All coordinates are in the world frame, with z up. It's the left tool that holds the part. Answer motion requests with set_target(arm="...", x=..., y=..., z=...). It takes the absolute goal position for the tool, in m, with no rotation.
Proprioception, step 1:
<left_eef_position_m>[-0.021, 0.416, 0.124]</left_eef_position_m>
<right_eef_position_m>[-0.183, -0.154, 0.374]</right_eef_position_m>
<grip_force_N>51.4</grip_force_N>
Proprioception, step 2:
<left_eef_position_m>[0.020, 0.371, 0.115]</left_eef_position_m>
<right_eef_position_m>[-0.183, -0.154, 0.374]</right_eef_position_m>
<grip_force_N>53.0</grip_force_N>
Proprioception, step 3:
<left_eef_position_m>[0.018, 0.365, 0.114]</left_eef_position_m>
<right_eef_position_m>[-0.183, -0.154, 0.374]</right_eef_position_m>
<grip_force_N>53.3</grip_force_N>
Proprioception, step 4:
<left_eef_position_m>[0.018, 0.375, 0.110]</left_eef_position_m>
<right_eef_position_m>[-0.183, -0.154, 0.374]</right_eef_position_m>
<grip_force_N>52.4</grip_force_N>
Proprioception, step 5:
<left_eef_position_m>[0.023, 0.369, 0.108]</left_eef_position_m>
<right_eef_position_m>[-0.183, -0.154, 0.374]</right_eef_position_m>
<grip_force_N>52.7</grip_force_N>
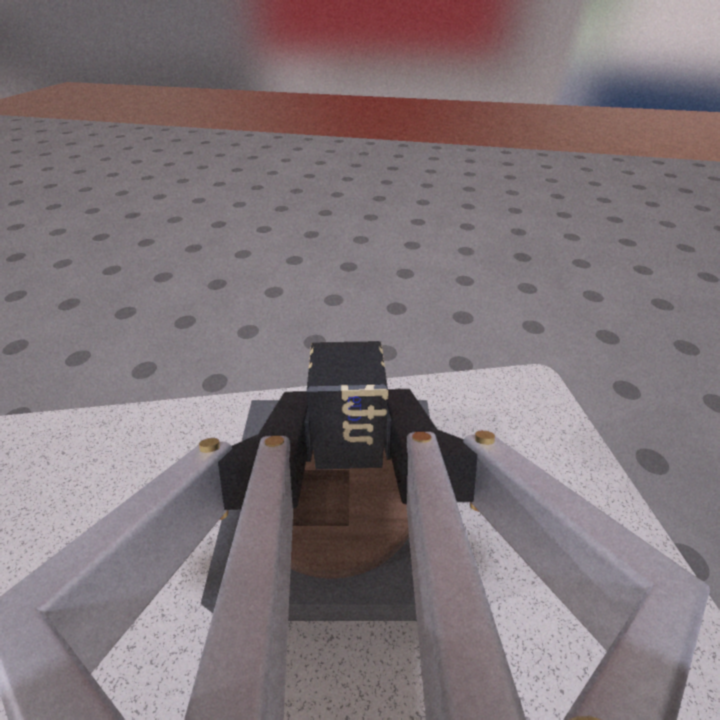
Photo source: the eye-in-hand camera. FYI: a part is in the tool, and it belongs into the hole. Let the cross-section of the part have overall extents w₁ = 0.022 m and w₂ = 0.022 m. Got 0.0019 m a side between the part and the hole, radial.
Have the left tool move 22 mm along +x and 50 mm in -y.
set_target(arm="left", x=0.045, y=0.319, z=0.108)
